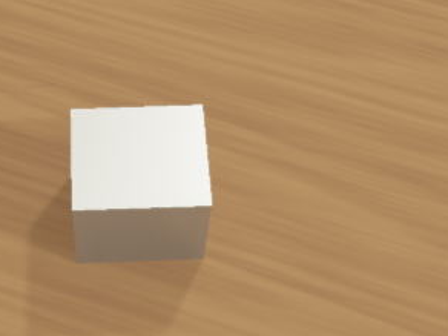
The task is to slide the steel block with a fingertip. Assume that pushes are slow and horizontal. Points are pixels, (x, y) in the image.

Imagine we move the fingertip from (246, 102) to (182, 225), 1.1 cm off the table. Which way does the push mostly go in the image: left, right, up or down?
down

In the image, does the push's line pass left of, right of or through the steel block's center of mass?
Right of it

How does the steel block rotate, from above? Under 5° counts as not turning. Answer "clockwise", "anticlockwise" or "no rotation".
clockwise
